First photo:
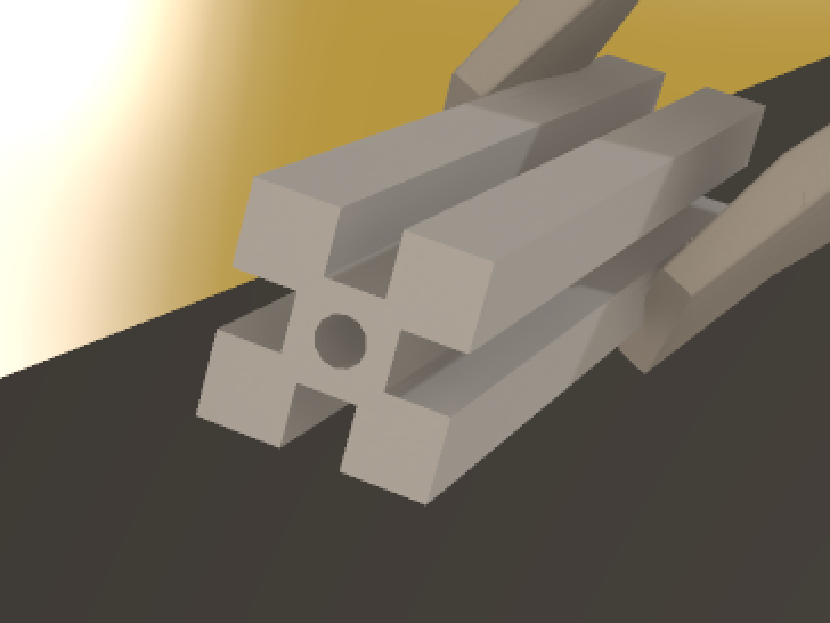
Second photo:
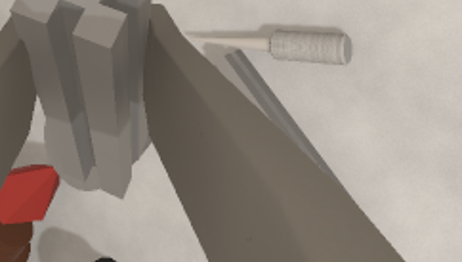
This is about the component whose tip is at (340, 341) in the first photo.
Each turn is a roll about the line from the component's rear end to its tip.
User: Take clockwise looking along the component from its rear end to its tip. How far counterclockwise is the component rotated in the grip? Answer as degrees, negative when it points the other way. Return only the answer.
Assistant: -23
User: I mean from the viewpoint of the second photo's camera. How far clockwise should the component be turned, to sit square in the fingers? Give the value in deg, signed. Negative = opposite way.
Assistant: -23
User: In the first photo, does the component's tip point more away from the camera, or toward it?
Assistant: toward
